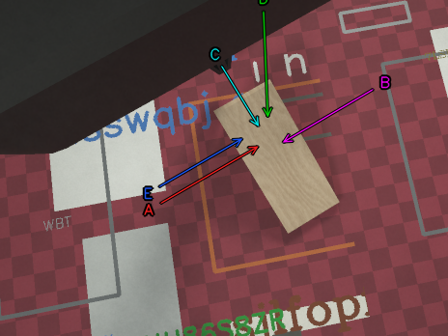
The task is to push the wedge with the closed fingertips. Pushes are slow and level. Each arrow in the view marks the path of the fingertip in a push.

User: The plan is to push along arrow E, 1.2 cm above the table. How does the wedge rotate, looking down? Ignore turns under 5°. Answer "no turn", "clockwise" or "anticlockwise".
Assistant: clockwise

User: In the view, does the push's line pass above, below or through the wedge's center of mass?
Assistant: Above it

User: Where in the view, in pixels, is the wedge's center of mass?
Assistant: (271, 146)
